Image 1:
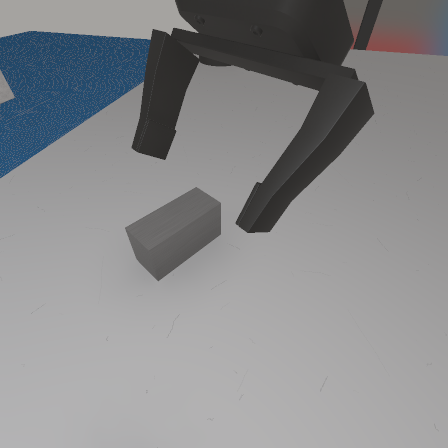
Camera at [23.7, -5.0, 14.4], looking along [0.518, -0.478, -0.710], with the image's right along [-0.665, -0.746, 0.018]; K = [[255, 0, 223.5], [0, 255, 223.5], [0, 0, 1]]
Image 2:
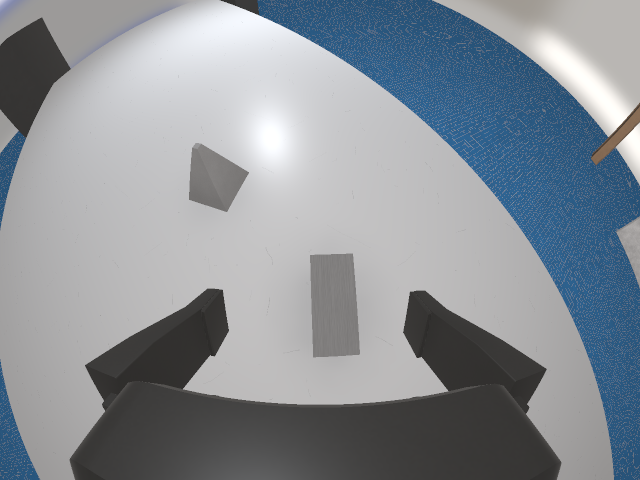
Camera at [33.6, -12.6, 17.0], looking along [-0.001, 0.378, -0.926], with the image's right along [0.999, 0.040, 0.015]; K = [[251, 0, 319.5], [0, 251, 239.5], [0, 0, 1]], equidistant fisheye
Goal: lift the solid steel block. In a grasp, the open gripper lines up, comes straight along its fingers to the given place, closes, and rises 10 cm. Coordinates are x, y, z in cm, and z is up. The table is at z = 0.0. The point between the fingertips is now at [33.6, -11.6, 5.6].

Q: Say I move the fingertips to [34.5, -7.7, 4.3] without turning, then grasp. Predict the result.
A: The fingers miss it, and close on air.

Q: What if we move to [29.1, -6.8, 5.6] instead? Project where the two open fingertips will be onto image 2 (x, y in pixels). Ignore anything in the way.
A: [169, 216] and [313, 215]
